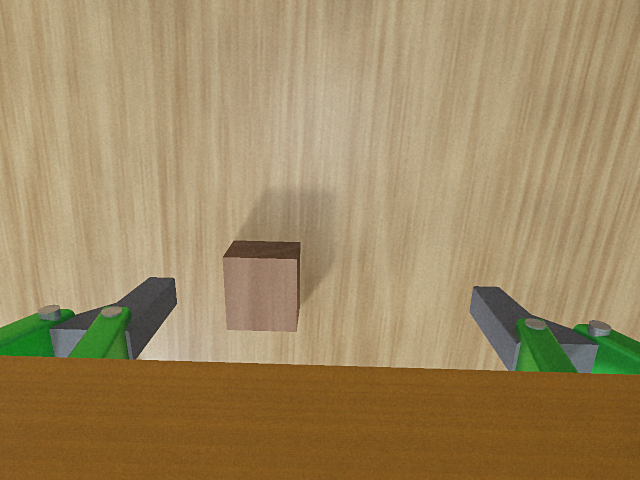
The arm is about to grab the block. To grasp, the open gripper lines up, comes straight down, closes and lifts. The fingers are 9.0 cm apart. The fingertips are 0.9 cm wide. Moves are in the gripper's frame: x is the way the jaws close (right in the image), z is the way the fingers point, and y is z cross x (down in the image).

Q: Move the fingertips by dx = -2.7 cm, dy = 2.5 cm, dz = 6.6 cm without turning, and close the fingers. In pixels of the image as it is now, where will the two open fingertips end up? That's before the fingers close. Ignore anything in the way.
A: [172, 277] and [361, 282]

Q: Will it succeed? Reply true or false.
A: true
